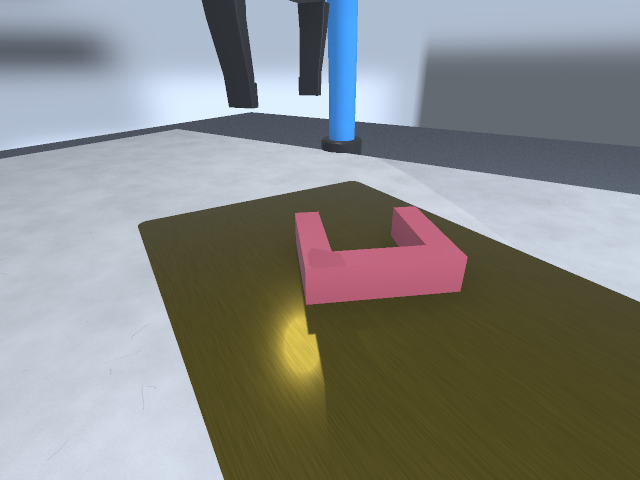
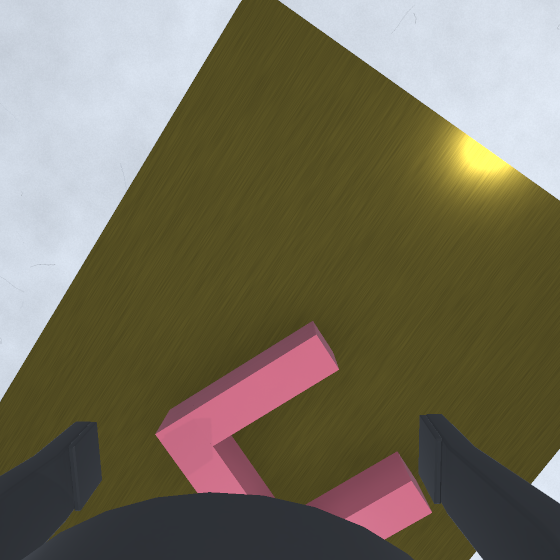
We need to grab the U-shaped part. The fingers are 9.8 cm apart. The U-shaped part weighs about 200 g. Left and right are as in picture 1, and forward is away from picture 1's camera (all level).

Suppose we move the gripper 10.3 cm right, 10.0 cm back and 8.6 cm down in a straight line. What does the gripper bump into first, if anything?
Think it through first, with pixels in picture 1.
Path of the gripper's tip: (281, 100) to (433, 257)
Height above the table: 13.9 cm to 5.3 cm
Nothing is in the way.
Answer: Nothing
